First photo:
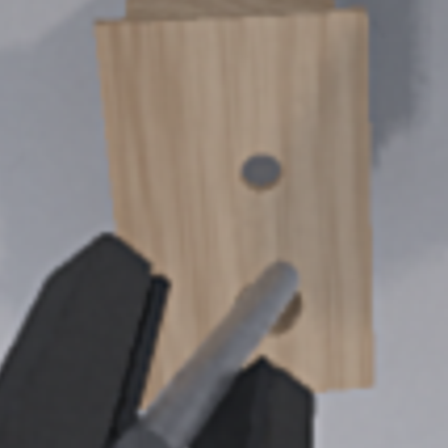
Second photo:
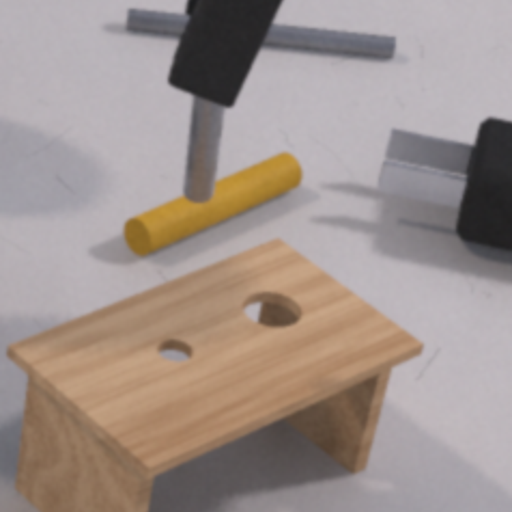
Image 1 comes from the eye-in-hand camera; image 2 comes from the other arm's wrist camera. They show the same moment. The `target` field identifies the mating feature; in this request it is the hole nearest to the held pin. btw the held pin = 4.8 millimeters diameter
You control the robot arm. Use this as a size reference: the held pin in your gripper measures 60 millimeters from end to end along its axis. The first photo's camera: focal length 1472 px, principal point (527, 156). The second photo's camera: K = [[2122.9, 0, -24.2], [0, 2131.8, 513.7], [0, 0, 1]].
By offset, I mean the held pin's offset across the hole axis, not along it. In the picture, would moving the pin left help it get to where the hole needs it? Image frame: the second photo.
No
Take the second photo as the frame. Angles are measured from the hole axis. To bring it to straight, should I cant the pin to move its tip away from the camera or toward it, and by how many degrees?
Tip toward the camera, 21°
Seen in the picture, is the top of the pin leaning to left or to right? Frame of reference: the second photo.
left
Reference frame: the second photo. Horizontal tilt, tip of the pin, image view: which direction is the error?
Right
